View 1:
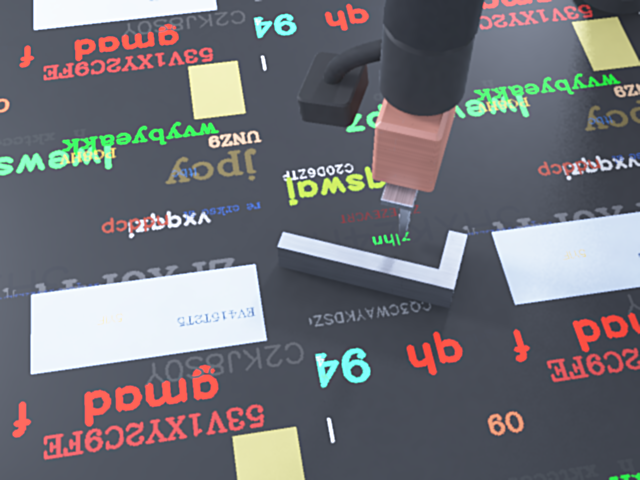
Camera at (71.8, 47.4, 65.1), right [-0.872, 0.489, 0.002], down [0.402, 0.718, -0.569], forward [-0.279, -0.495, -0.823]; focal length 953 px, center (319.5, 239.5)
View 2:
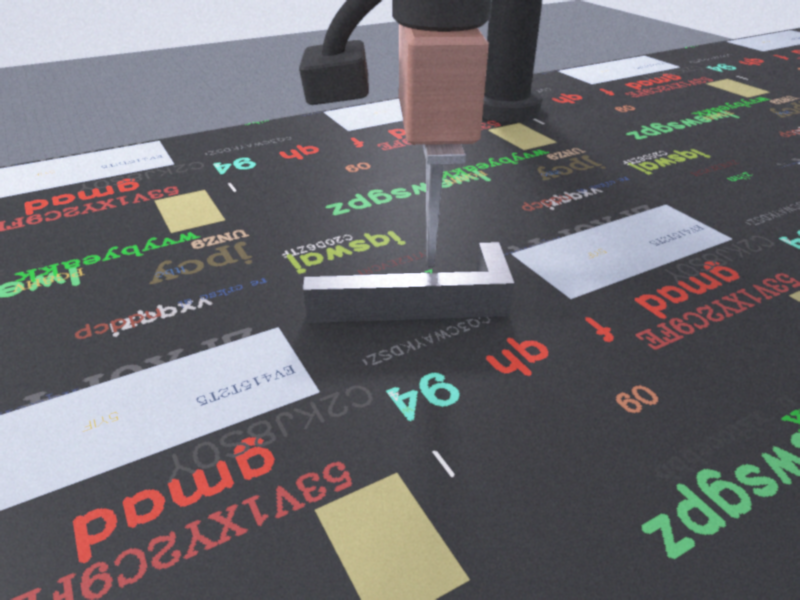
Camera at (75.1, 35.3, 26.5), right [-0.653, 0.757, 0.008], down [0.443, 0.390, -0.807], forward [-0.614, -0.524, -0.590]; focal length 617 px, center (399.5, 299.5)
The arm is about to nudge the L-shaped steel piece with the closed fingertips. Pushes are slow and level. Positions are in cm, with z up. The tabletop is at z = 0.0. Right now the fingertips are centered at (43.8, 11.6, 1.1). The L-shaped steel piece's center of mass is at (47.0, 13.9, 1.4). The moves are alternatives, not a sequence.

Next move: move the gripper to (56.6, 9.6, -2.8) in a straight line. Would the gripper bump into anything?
Yes

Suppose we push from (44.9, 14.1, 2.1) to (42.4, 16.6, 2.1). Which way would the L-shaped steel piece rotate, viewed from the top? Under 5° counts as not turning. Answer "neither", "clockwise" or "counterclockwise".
neither

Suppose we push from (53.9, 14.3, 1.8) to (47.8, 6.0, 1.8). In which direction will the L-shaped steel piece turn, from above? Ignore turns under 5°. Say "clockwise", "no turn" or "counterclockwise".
clockwise

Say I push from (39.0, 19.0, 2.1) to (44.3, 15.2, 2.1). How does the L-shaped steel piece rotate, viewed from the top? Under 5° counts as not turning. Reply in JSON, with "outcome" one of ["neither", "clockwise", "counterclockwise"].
{"outcome": "neither"}

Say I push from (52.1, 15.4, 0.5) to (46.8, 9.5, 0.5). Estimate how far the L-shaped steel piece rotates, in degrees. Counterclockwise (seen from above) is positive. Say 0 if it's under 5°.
-36

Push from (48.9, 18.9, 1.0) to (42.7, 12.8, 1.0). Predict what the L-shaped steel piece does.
It slides, and turns counterclockwise by about 35° (seen from above).

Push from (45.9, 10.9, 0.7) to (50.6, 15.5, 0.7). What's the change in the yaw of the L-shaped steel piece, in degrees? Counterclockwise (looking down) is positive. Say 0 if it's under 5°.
29

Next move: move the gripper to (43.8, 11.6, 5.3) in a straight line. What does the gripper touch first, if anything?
Nothing

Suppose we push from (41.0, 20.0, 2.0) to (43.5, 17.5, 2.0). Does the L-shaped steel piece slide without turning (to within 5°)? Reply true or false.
true

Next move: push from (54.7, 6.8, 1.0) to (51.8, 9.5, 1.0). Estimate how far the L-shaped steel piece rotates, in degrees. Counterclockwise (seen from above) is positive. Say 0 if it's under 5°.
0
